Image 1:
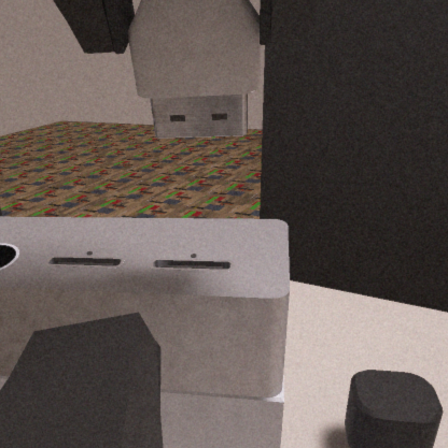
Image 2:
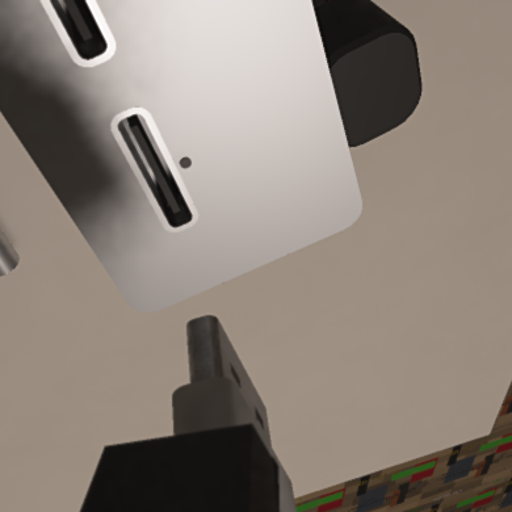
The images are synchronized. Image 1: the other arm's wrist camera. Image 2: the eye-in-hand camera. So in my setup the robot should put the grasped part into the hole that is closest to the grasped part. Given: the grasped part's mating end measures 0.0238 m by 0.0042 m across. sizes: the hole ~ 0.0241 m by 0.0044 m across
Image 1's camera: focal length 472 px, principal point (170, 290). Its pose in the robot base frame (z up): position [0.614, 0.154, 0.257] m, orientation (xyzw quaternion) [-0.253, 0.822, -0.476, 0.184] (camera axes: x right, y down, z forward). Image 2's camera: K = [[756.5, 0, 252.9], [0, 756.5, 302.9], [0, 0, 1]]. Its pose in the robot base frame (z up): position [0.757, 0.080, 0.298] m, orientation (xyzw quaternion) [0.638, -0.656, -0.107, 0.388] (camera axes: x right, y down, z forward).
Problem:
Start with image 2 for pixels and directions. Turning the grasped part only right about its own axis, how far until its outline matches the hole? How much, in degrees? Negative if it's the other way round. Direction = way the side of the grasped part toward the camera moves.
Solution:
0
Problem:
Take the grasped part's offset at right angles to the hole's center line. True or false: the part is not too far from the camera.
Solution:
False
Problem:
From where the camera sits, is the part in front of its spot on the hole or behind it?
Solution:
behind
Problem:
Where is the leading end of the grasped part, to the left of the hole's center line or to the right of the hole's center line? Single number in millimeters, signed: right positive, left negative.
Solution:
1
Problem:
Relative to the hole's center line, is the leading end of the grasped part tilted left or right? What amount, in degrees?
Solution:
Right, 10°
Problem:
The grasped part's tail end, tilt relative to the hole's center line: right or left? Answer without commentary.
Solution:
Left
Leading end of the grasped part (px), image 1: (200, 133)
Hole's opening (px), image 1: (191, 264)
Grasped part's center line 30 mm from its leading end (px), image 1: (191, 2)
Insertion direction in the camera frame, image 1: [0.08, 0.82, 0.56]
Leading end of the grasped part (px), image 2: (229, 369)
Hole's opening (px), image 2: (157, 174)
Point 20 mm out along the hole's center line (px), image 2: (184, 251)
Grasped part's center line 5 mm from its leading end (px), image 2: (232, 400)
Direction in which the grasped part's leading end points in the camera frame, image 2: [-0.11, -0.74, 0.66]
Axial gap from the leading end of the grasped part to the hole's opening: 40 mm
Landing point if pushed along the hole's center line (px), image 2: (168, 195)
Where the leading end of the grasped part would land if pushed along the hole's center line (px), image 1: (206, 265)
